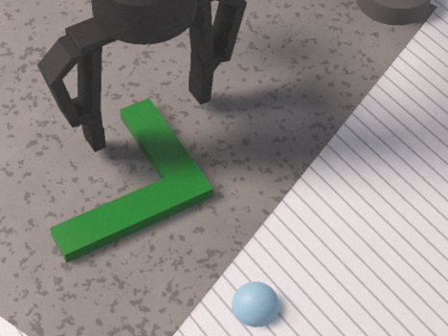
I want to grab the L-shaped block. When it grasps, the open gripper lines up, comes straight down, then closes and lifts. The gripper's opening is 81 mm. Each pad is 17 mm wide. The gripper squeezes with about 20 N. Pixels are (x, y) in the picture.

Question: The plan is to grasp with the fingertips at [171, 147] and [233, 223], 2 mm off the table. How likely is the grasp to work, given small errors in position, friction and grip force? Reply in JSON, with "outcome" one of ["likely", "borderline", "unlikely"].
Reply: {"outcome": "unlikely"}
